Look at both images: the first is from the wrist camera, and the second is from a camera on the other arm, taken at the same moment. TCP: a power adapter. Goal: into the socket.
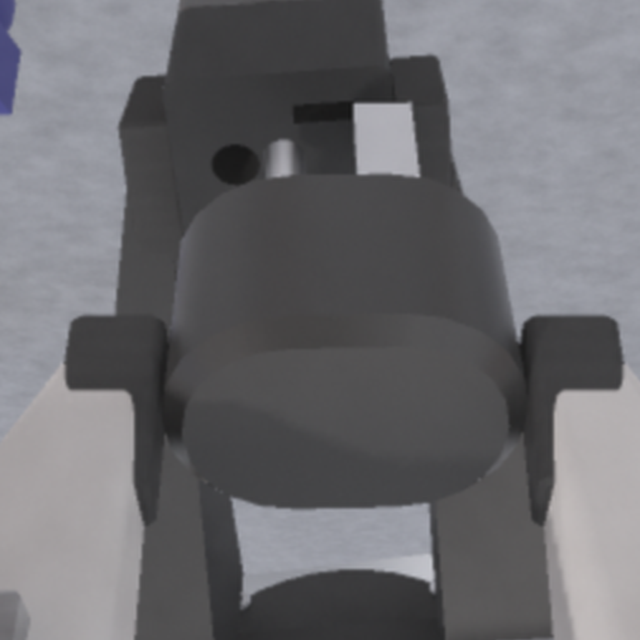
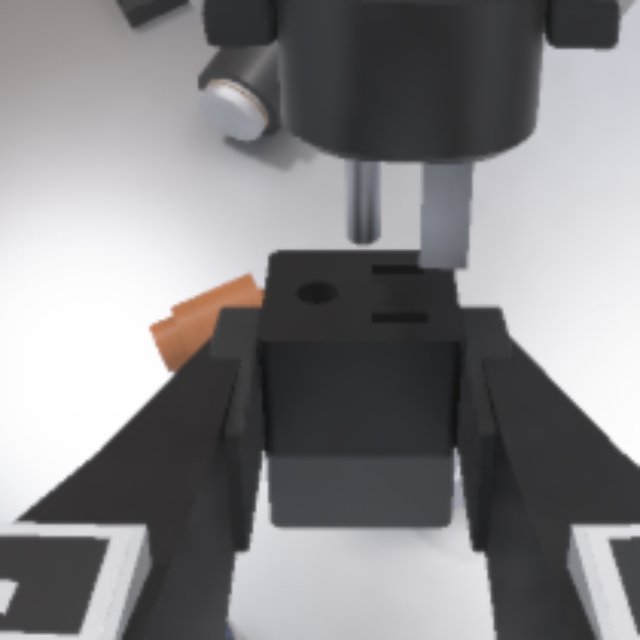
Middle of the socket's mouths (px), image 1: (285, 161)
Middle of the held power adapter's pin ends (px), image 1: (335, 153)
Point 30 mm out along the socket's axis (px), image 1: (281, 325)
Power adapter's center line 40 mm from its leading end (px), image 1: (345, 424)
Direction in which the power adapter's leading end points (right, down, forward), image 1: [-0.03, -0.53, 0.85]
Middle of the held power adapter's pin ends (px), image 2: (406, 239)
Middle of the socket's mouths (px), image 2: (360, 292)
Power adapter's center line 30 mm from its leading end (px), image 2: (410, 35)
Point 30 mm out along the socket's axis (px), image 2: (360, 85)
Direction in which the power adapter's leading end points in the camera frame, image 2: [0.00, 0.78, 0.63]
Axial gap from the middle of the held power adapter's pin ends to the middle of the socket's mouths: 5.9 mm
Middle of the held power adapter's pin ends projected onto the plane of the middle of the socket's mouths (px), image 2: (405, 276)
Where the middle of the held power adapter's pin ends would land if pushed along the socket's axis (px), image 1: (334, 126)
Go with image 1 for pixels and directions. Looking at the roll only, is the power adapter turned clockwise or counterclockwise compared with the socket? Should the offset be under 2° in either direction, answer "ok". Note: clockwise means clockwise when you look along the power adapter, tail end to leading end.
Clockwise
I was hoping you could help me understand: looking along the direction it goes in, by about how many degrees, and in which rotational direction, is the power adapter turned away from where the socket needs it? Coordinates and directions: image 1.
4° clockwise
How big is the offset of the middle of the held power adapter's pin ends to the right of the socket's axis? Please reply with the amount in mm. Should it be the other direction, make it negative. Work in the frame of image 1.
5.9
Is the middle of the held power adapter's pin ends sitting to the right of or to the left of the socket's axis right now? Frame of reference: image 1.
Right
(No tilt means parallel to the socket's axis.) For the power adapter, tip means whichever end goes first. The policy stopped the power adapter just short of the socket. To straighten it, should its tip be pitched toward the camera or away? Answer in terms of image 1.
Its tip should be pitched away from the camera.
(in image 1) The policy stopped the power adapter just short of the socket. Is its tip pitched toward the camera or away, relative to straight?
Its tip is pitched toward the camera.
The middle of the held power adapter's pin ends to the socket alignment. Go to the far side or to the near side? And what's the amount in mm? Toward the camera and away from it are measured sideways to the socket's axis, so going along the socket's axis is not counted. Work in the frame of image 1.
Far side, 4.7 mm
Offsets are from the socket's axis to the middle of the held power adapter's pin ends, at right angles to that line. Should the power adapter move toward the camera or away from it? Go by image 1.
away
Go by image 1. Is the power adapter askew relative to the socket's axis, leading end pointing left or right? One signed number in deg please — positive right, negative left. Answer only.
0
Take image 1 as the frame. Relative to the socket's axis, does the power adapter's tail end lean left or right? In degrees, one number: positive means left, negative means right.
0
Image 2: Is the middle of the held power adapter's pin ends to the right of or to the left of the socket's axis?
Right
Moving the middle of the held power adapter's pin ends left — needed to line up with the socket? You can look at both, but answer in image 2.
Yes
